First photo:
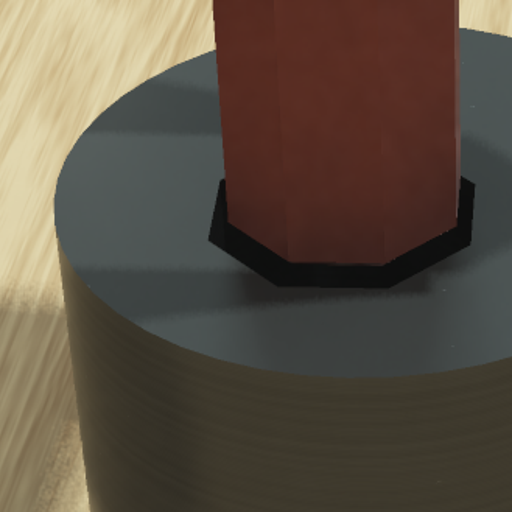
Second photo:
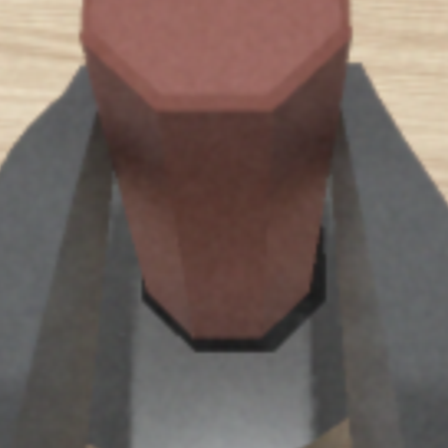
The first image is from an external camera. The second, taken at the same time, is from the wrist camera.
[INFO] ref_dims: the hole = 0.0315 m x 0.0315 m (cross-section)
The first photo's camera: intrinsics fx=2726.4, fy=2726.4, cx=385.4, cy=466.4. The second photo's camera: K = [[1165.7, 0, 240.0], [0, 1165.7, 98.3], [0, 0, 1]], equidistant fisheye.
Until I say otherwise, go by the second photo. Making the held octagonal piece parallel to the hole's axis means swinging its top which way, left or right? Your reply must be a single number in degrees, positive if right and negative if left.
0

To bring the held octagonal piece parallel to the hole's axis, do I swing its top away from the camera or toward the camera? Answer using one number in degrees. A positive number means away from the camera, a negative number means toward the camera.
0

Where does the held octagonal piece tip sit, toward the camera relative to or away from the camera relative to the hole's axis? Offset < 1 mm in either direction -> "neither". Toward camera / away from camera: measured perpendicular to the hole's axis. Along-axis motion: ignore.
neither

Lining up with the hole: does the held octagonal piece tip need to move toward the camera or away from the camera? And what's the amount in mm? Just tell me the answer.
Toward, 0.3 mm

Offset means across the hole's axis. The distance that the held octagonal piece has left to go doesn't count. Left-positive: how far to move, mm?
-1.0 mm
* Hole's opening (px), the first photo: [343, 211]
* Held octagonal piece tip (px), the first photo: [346, 206]
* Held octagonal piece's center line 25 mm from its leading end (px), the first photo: [338, 25]
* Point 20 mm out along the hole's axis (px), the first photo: [337, 69]
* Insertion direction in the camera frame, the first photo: [0.03, 0.77, 0.63]
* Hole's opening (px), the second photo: [234, 264]
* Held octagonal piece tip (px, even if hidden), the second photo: [228, 262]
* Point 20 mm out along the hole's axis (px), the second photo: [233, 224]
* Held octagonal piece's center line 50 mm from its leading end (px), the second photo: [222, 145]
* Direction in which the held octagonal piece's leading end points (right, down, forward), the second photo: [0.00, 0.44, 0.90]
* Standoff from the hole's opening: 0.2 mm
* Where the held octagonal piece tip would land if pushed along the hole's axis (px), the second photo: [228, 262]
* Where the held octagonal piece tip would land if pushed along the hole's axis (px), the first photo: [346, 207]
